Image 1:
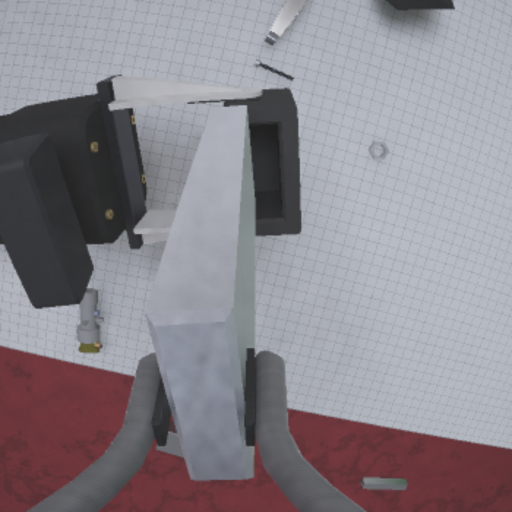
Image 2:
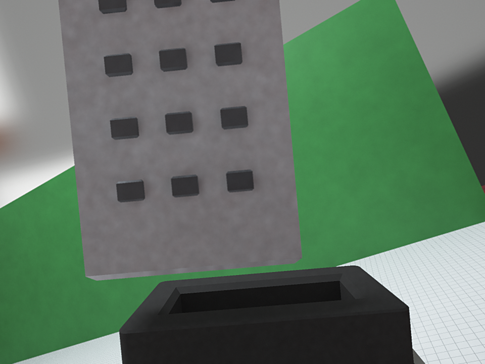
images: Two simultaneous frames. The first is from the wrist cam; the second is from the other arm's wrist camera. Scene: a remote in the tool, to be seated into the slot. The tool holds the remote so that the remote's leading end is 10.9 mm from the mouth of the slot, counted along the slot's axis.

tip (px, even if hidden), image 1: [234, 156]
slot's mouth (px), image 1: [263, 174]
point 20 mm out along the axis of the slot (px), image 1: [264, 192]
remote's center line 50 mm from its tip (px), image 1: [228, 209]
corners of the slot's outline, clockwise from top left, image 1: [242, 126], [278, 124], [282, 219], [250, 221]
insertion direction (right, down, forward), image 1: [0.03, -0.66, 0.75]
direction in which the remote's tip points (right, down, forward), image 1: [0.03, -0.66, 0.75]
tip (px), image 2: [199, 264]
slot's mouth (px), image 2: [259, 291]
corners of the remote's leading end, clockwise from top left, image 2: [96, 280], [118, 265], [287, 250], [294, 263]
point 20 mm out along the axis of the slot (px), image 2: [252, 211]
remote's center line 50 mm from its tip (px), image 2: [177, 29]
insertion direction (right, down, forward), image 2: [0.09, 1.00, 0.01]
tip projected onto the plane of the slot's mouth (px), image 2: [203, 315]
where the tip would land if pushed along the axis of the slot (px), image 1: [235, 148]
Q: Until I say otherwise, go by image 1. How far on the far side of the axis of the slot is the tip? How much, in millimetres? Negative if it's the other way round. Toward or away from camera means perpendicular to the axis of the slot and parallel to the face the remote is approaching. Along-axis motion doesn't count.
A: -11.2
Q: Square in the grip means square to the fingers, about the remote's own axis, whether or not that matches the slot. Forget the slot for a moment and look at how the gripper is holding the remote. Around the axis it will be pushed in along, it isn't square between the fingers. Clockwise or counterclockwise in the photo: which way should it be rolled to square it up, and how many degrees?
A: clockwise, 3 degrees
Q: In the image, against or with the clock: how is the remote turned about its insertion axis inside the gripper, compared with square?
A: against the clock
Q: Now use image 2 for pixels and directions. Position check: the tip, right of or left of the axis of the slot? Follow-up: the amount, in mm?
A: left, 13.2 mm
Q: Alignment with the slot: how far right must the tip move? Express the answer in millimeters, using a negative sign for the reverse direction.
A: +13.2
